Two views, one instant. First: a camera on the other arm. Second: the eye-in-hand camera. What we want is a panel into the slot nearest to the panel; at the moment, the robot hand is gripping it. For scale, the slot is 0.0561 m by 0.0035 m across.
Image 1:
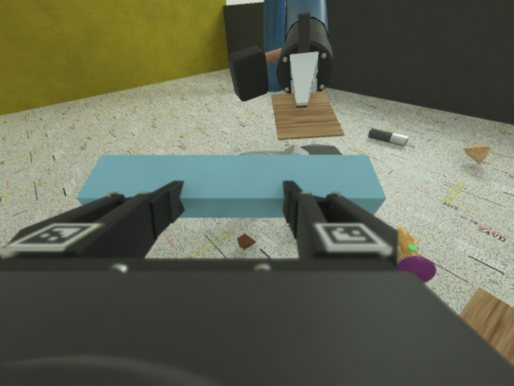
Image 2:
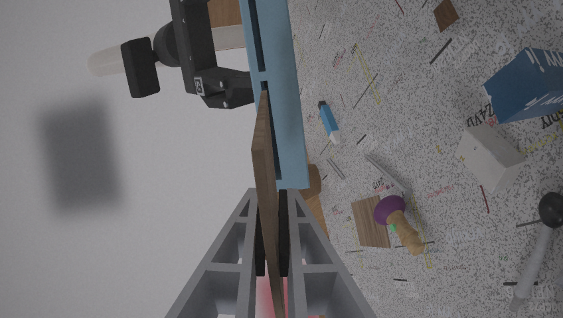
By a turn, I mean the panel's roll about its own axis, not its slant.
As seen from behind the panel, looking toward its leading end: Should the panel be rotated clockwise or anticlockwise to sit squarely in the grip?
clockwise
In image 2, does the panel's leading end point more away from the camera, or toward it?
away
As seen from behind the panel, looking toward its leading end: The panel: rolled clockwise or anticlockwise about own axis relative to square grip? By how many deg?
6.2° anticlockwise
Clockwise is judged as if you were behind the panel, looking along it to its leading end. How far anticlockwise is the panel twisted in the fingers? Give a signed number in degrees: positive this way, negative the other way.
6.2
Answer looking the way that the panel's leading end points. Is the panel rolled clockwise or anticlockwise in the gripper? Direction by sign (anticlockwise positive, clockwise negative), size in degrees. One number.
6.2
